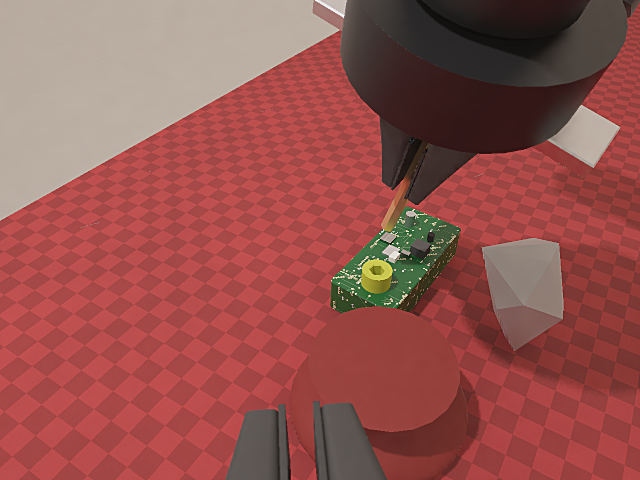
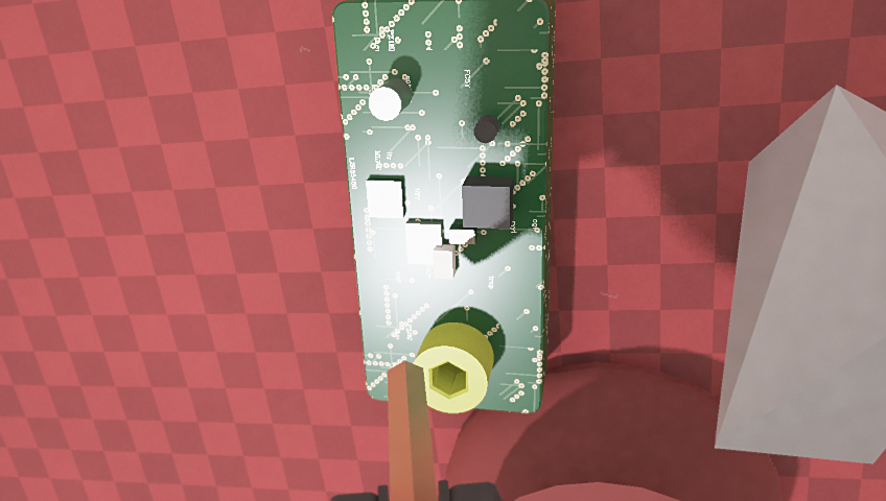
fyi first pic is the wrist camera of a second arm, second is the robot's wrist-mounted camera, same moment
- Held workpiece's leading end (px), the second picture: [405, 376]
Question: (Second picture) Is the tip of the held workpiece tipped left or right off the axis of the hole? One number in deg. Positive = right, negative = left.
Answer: -15
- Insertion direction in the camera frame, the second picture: [0.19, -0.39, 0.90]
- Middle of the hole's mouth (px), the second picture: [448, 380]
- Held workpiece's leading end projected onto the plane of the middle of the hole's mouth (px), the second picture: [428, 324]
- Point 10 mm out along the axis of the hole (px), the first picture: [379, 253]
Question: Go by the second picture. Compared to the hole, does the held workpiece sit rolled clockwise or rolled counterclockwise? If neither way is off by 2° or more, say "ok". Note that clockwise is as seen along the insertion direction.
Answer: ok
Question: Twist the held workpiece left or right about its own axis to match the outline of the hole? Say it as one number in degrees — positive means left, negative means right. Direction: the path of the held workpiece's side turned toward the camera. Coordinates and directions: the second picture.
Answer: 0
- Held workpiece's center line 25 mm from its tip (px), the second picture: [413, 488]
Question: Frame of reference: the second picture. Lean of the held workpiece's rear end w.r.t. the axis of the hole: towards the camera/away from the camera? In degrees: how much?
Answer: Towards, 6°
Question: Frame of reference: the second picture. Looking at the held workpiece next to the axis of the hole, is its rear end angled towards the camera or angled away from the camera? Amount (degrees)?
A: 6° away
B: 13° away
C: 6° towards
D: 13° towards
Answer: C
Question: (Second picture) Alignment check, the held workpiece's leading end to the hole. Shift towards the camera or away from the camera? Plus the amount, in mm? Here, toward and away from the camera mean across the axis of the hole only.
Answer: Away, 9.4 mm
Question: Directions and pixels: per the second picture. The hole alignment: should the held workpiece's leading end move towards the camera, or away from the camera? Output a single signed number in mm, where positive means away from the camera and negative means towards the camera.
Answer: +9.4
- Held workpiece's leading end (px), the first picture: [387, 227]
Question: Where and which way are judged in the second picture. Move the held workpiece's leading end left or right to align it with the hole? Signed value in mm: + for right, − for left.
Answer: +6.8
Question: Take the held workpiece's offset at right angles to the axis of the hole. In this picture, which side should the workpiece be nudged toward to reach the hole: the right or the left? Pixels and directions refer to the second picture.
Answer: It should be nudged toward the right.
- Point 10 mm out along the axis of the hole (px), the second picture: [437, 413]
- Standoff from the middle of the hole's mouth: 16.6 mm
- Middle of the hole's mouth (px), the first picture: [377, 269]
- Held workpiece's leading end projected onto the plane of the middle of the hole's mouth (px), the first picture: [383, 254]
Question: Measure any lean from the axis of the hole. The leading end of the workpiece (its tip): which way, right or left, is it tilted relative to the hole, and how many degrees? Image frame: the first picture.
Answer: Left, 14°
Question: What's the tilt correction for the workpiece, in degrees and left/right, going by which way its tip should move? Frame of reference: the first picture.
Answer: 14° right
